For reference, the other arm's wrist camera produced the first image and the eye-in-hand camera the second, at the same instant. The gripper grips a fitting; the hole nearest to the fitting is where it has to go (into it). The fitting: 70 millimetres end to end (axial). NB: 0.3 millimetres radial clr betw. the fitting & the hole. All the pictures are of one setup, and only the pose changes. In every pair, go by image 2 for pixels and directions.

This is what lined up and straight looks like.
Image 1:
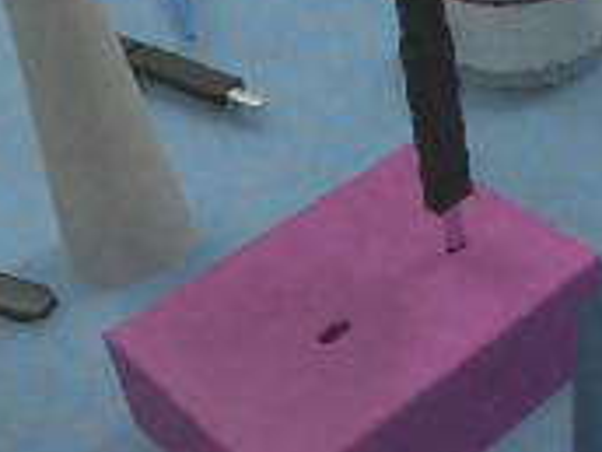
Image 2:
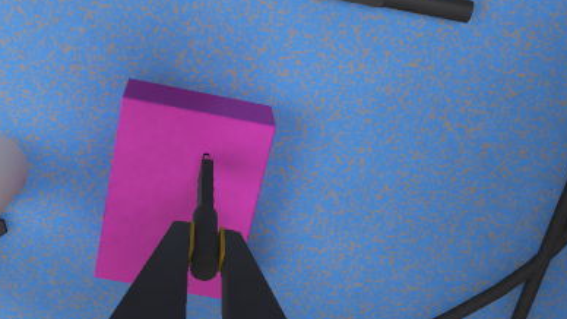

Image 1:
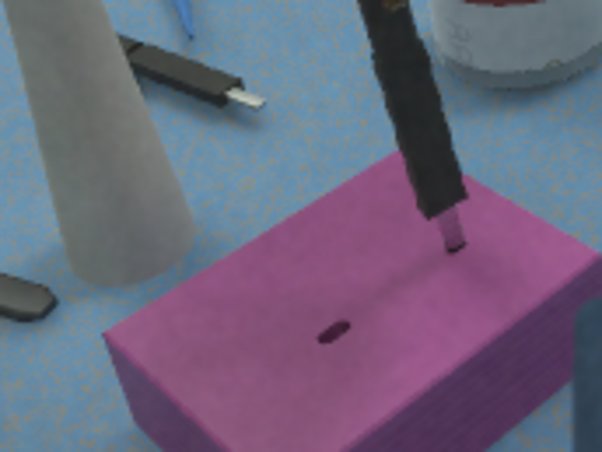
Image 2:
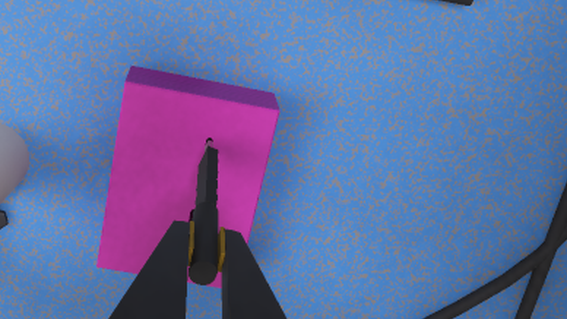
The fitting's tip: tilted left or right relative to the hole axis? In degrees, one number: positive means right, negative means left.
2
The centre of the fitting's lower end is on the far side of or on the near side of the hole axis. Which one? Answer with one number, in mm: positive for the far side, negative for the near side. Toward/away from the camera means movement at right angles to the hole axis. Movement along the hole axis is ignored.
-0.1
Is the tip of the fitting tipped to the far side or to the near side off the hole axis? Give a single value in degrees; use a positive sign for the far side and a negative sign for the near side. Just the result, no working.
-7
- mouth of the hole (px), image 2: (209, 144)
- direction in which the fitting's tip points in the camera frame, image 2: [0.02, -0.51, 0.86]

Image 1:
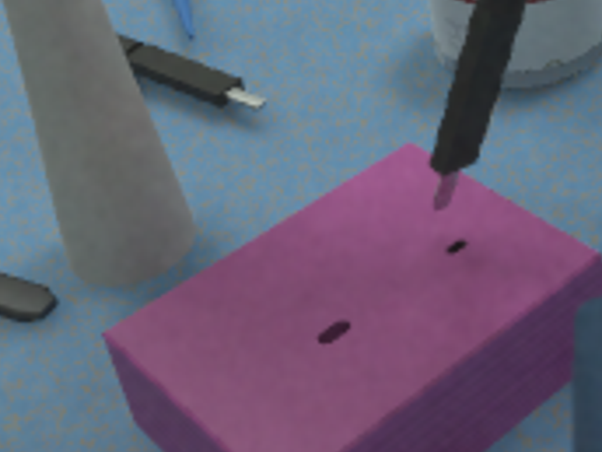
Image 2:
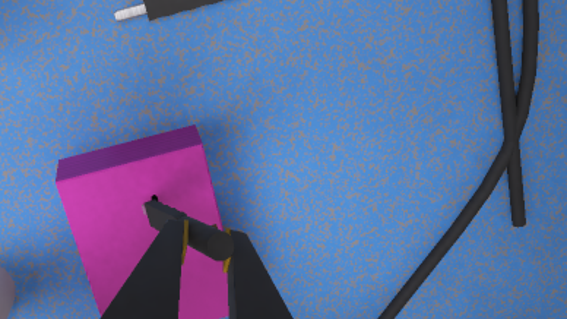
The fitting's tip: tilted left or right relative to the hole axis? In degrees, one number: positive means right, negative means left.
-14
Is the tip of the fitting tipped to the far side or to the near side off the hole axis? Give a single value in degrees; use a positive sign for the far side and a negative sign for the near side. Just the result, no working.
14
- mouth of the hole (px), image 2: (155, 200)
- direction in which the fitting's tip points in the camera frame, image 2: [-0.34, -0.13, 0.93]
